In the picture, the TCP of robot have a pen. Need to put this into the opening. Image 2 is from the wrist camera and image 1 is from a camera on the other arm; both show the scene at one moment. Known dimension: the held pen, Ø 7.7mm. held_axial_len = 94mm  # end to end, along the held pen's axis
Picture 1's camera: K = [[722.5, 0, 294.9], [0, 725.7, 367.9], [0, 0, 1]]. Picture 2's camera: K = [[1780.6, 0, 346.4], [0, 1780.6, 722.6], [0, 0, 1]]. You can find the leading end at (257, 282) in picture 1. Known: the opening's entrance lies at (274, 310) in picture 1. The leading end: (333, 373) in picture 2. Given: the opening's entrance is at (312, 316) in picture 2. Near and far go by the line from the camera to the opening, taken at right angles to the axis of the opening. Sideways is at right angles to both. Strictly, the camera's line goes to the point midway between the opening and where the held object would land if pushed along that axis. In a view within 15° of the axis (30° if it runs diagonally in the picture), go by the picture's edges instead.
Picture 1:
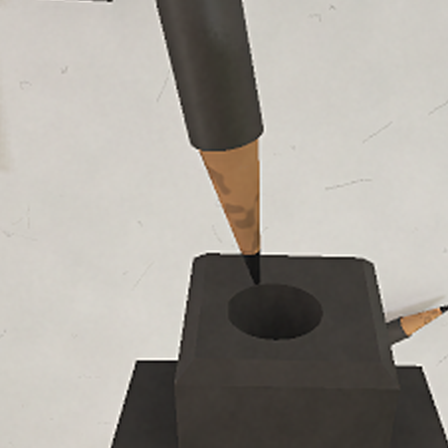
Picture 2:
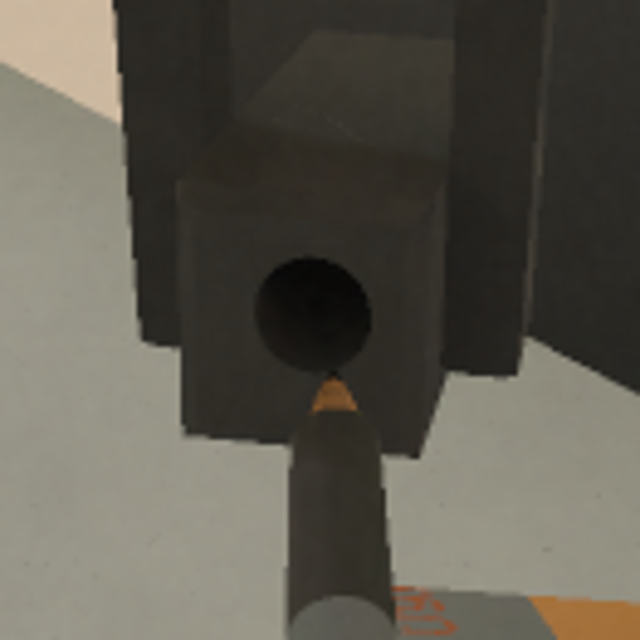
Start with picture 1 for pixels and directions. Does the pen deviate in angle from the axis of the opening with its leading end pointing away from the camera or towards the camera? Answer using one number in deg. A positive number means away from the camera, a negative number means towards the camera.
1.3

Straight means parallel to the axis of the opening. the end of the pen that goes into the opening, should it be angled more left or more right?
left

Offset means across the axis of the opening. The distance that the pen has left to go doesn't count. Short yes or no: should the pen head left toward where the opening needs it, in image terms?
No

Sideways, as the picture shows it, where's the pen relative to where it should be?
Too far left

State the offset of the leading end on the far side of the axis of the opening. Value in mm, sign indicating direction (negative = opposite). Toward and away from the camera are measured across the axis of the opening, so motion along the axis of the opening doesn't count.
5.3
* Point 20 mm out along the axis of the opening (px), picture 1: (281, 137)
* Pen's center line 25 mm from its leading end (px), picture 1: (212, 66)
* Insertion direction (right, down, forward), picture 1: [-0.05, 0.77, 0.64]
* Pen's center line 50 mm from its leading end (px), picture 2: (341, 630)
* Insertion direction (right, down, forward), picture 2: [0.17, -0.52, 0.83]
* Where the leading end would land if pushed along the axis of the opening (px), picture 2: (333, 373)
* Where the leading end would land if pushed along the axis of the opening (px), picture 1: (257, 283)
